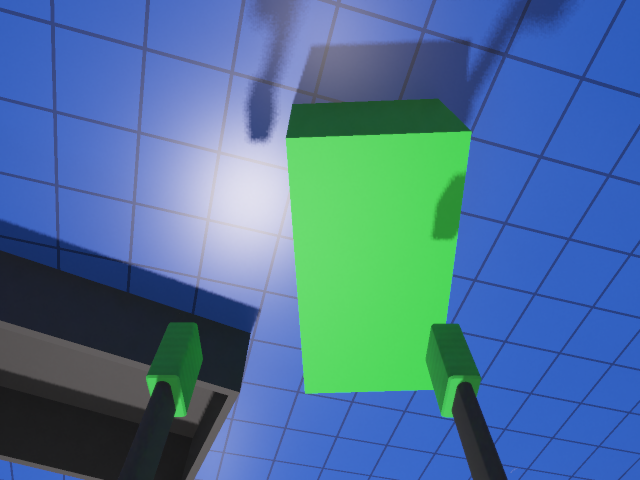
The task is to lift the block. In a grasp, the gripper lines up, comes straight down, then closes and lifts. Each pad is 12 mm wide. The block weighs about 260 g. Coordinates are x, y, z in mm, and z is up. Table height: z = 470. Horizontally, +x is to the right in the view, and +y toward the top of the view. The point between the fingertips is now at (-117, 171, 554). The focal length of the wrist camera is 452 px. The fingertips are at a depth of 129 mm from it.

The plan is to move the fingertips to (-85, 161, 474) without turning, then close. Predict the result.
A finger hits the block on the way in.

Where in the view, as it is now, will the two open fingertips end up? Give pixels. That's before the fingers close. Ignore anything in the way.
(314, 235) and (458, 236)

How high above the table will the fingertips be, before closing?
4 mm

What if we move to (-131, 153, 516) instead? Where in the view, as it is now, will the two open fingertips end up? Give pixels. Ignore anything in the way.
(191, 309) and (364, 310)

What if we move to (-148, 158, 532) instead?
(129, 327) and (320, 328)

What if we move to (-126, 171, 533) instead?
(189, 297) and (389, 298)
